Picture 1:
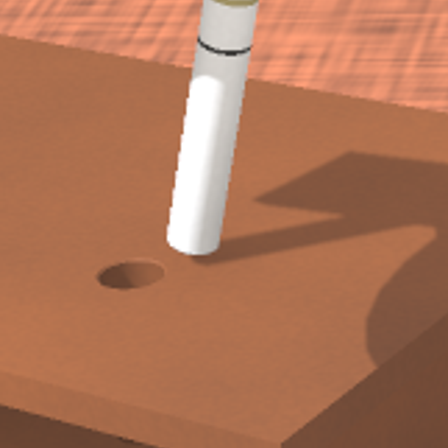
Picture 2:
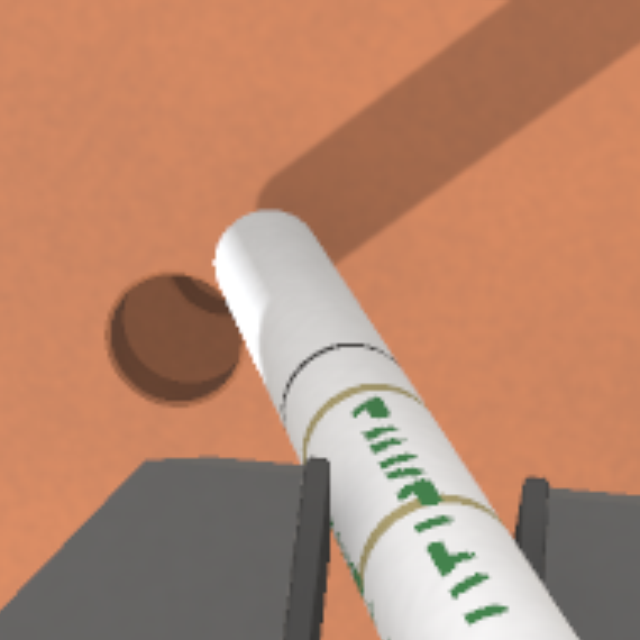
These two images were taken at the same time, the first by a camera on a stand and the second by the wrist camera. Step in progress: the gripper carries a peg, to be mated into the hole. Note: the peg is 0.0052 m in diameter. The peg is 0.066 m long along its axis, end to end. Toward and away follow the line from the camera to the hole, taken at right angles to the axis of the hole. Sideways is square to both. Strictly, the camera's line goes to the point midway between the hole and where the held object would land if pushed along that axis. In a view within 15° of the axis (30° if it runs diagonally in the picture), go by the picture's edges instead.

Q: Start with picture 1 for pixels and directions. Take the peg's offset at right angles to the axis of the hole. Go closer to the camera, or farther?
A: Closer.
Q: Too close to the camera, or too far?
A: Too far.
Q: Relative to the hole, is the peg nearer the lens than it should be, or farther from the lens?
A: Farther
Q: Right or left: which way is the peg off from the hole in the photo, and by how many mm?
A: Right, 6.5 mm
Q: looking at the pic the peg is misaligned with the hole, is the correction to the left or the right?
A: to the left
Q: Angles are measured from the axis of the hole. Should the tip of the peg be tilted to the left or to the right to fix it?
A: The tip should be tilted to the right.
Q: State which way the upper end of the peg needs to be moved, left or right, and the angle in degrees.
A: Left, 13 degrees
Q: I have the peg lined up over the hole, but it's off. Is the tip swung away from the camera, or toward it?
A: Away from the camera.
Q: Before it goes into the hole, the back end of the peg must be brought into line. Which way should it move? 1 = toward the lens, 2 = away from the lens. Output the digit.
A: 2
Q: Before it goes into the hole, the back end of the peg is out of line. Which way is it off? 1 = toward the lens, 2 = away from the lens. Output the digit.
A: 1
